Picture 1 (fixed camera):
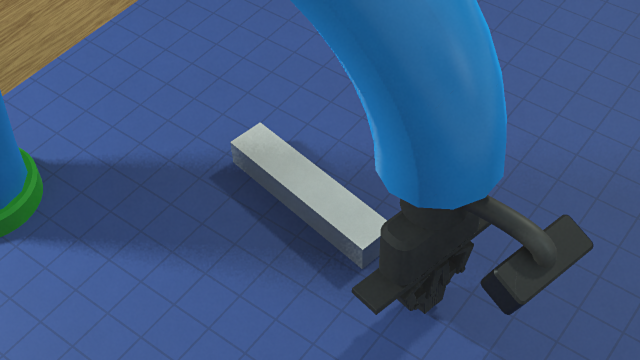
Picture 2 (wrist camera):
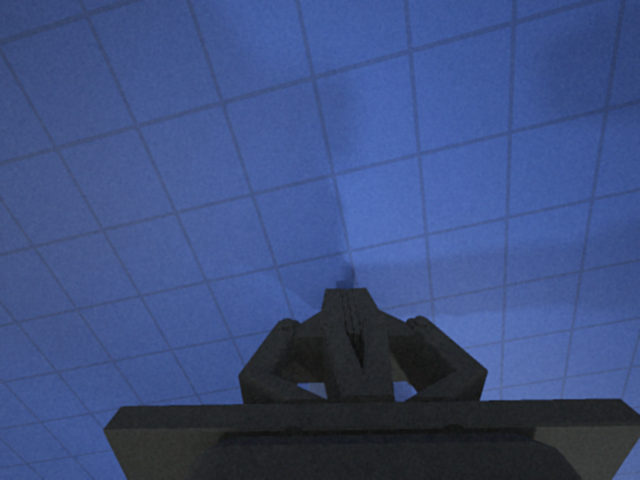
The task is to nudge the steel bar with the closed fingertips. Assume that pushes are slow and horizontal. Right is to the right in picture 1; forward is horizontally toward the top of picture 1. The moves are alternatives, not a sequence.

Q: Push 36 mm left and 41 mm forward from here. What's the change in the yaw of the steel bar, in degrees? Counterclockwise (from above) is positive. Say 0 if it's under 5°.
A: 0

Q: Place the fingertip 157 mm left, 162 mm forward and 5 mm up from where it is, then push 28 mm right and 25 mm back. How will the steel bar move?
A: It slides along with almost no turn.

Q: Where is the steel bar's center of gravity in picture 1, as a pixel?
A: (308, 192)

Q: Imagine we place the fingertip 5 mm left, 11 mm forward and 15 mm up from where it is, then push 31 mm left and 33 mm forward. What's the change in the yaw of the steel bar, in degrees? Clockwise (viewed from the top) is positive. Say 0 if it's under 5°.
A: 0

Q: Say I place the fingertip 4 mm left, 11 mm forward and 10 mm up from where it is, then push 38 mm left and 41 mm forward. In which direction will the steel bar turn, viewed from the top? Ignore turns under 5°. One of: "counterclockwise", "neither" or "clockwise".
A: neither

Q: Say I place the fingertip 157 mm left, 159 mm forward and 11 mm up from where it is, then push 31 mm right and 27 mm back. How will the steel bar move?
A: It slides along with almost no turn.

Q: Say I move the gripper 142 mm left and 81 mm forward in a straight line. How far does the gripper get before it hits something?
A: About 39 mm

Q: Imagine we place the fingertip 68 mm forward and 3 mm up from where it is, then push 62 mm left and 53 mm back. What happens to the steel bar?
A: It slides, and turns clockwise by about 40° (seen from above).

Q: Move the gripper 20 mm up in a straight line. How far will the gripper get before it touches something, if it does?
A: All the way

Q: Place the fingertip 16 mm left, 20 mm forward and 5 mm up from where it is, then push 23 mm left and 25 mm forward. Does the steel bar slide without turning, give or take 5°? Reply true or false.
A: true
